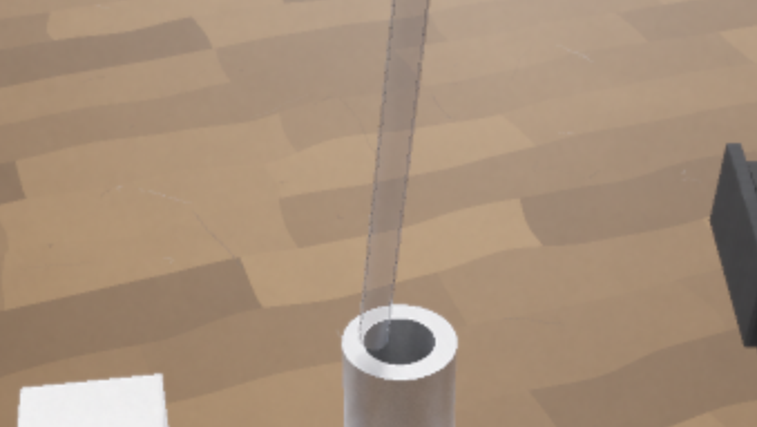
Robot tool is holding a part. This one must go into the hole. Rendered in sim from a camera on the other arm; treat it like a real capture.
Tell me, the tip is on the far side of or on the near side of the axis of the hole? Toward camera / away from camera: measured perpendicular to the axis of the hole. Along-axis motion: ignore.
Near side
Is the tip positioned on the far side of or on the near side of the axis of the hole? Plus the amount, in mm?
2.9 mm to the near side
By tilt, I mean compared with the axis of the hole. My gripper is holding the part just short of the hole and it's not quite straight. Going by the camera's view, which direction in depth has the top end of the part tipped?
Toward the camera
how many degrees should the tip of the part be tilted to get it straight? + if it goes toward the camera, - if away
+7.0°
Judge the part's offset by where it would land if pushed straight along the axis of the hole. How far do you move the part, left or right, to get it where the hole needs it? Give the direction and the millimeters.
4.2 mm right
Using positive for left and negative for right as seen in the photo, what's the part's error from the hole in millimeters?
+4.2 mm
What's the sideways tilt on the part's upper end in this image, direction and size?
Right, 4.9°
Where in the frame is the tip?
(373, 338)
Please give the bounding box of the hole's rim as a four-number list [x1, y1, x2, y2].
[363, 318, 435, 365]
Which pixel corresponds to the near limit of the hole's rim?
(399, 365)
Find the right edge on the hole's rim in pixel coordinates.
(435, 341)
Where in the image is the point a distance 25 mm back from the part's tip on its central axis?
(386, 220)
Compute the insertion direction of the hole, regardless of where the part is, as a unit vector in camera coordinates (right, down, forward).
[0.01, 0.82, 0.58]
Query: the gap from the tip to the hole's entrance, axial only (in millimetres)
3.0
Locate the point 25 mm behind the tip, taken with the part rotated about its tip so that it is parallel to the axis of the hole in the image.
(371, 206)
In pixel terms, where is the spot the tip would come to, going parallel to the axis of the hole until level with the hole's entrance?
(373, 353)
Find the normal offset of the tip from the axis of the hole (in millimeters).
5.1
